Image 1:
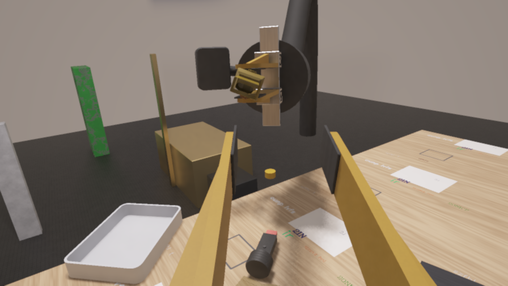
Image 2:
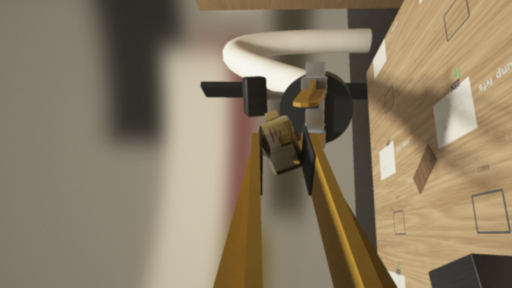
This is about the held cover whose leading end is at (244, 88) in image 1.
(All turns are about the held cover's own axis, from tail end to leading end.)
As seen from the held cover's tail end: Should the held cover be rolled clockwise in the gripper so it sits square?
Yes
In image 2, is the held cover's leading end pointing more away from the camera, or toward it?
Away
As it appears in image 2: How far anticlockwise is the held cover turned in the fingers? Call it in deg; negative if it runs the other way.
22
